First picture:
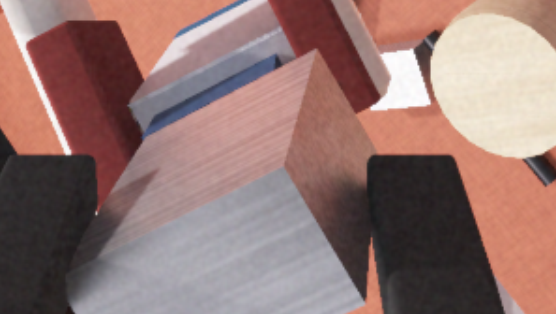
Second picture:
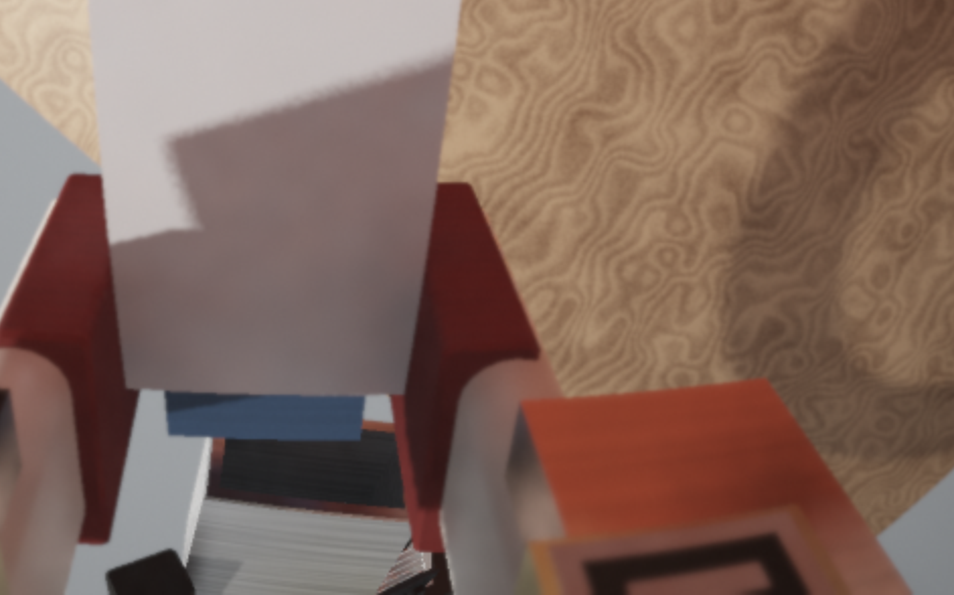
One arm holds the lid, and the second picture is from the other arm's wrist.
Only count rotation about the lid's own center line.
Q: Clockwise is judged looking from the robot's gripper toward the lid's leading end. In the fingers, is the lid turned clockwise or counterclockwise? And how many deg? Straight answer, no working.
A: counterclockwise, 30°

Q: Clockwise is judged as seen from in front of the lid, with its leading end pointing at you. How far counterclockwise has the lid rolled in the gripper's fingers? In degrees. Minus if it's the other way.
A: -30

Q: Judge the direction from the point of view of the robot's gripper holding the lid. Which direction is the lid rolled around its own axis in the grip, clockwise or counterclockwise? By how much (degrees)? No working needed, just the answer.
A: counterclockwise, 30°
